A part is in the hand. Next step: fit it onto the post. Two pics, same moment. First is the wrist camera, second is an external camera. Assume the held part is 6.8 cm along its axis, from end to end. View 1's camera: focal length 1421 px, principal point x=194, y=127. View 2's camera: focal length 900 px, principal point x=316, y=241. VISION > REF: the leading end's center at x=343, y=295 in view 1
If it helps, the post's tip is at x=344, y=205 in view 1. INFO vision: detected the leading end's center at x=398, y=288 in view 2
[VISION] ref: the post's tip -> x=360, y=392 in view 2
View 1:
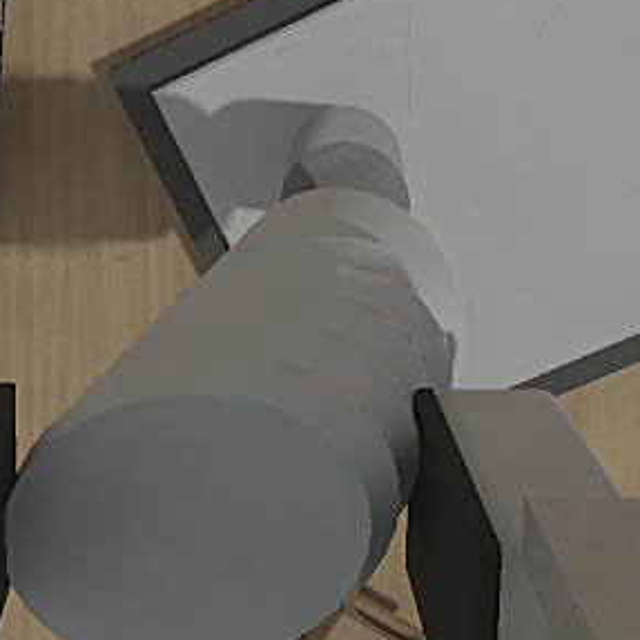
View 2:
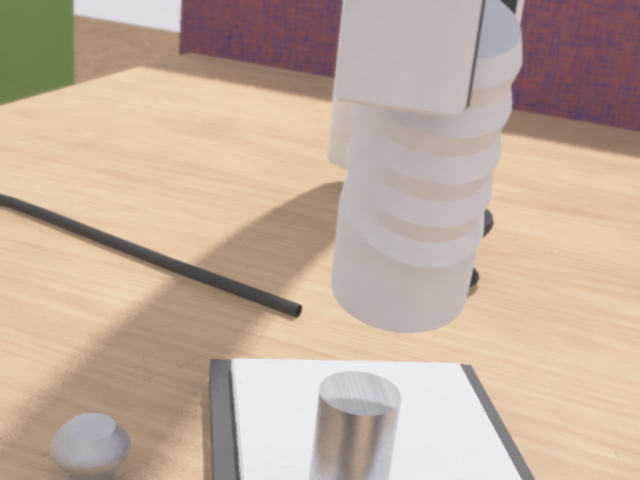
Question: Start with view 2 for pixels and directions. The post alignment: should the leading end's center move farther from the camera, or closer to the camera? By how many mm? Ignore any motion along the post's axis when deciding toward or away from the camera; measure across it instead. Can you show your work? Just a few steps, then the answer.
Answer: View 2: leading end at x=398, y=288, post at x=360, y=392
View 1: leading end at x=343, y=295, post at x=344, y=205
Let g be the gap along the axis, d the offset away from view 2's camera, and s the offset to the right in view 2
s ≈ 5.6 mm
In view 2 it looks 25.4 mm out along the axis: 0.86 g + 0.52 d - 0.01 s = 25.4
In view 1 it looks -0.3 mm across the axis (right is positive): 0.98 d + 0.18 s = -0.3
Solving: g = 30.4 mm, d = -1.3 mm
Final answer: 1.3 mm farther
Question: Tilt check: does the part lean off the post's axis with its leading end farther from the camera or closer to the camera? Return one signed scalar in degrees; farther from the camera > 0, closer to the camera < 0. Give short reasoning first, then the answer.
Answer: If it were straight, the part would be seen about 66° from end-on
It's seen about 52° from end-on
Its rear end leans 66 - 52 = 14° closer to the camera, so its leading end points farther from the camera
Final answer: 14
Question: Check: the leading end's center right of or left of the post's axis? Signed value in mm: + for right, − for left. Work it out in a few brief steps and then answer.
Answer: Leading end at x=398, y=288, post at x=360, y=392
Gap along the axis ≈ 30.5 mm
Pushed straight on, it lands at x=382, y=398
Its miss has a component of 22.5 px right
Scale that way ≈ 4.0 px/mm
Offset = 22.5 / 4.0 = 5.6 mm
Final answer: 5.6
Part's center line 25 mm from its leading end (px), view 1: x=295, y=364
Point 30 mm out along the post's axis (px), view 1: x=344, y=255
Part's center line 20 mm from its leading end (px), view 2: x=409, y=219
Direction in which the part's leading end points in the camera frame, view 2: [-0.08, 0.81, 0.59]
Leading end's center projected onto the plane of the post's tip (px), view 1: x=343, y=239
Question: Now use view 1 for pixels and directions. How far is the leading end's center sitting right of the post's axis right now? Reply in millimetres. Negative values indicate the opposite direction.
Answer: -0.1
